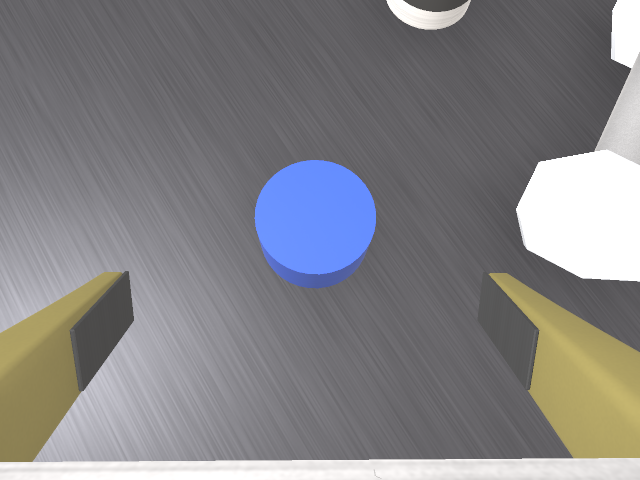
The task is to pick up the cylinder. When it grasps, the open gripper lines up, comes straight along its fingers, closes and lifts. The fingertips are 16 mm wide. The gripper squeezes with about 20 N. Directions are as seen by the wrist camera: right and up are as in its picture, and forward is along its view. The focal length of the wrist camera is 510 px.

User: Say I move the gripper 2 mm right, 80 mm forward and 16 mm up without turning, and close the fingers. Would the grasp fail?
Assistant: Yes.

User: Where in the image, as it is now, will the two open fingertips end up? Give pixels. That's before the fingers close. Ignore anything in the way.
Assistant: (200, 242) and (430, 243)

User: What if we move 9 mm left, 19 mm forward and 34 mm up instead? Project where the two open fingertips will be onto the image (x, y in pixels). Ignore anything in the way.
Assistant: (125, 188) and (436, 190)

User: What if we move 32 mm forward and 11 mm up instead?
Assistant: (164, 256) and (452, 257)
